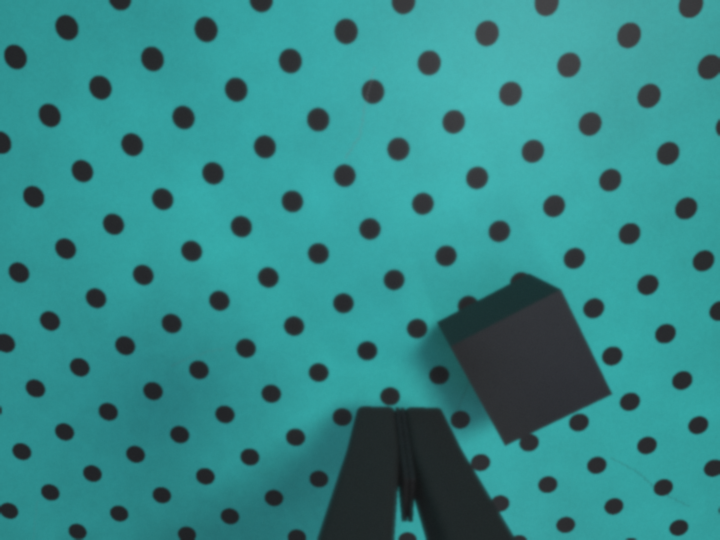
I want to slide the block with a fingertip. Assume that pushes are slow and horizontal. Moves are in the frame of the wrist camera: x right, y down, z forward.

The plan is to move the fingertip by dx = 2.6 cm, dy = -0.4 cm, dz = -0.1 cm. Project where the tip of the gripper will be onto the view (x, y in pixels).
(500, 411)

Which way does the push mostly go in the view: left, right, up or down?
right

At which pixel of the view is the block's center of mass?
(517, 355)

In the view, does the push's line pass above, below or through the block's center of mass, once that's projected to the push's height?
Below it

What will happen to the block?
It slides, and turns counterclockwise by about 35° (seen from above).

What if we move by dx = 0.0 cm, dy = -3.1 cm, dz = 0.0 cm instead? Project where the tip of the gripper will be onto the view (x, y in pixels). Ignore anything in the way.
(399, 306)
